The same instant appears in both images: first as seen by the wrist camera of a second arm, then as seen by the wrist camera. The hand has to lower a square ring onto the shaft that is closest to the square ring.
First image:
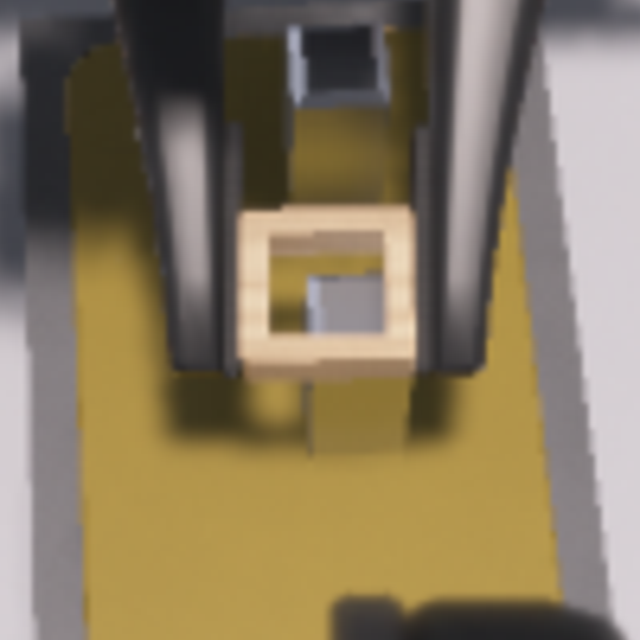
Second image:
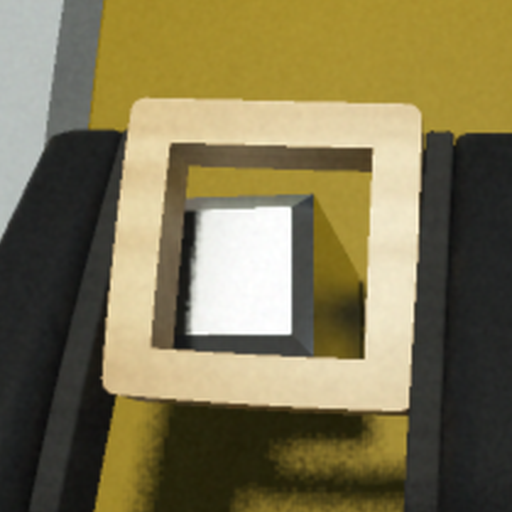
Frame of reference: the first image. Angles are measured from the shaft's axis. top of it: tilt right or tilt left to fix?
right

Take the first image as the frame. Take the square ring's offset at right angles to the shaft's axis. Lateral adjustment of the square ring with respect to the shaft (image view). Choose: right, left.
Right

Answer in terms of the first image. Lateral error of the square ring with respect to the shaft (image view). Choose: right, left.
Left

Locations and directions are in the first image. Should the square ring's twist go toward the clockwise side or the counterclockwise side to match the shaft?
counterclockwise

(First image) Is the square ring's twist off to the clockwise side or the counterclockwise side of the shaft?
clockwise

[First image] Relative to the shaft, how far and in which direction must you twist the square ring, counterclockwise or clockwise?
Twist it 3.3° counterclockwise.
